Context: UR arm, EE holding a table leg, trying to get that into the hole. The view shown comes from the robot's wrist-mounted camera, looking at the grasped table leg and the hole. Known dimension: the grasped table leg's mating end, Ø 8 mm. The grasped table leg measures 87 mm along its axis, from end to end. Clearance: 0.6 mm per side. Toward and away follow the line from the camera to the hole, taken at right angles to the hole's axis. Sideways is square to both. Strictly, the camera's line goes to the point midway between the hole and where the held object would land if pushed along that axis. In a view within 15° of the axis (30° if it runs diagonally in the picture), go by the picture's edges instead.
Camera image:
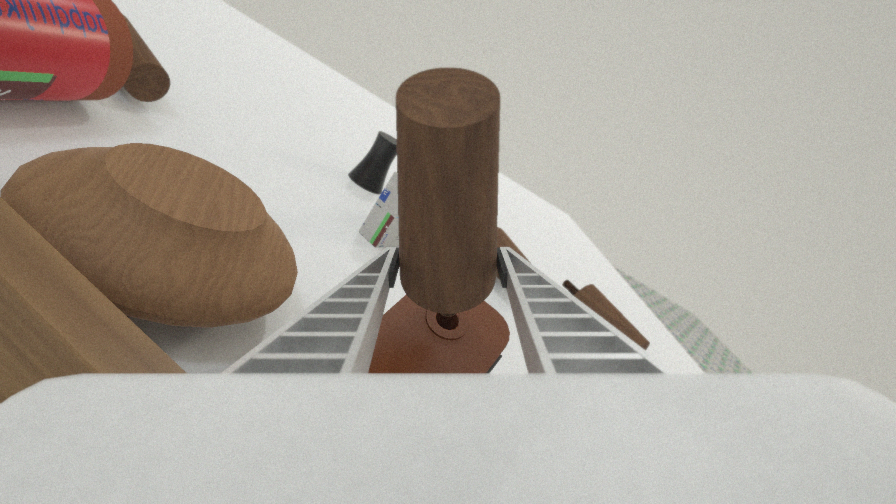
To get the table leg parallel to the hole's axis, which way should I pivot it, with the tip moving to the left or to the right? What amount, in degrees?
16 degrees left
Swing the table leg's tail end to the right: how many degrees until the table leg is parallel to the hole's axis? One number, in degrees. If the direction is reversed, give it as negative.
16
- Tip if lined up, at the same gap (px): [459, 300]
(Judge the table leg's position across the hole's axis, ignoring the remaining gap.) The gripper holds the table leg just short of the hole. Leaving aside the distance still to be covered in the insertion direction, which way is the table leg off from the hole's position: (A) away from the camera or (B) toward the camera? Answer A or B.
B
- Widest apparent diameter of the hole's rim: 24 px
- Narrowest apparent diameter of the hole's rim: 19 px
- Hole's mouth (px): [447, 318]
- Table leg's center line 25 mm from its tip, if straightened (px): [472, 265]
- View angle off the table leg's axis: 33 degrees
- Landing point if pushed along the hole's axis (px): [436, 326]
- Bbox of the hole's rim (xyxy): [436, 308, 459, 329]
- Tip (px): [448, 308]
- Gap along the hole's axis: 12.8 mm
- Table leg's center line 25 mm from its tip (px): [448, 265]
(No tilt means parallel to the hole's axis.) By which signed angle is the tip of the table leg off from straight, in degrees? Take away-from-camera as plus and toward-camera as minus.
+11°
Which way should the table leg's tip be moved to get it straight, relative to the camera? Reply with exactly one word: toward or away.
toward
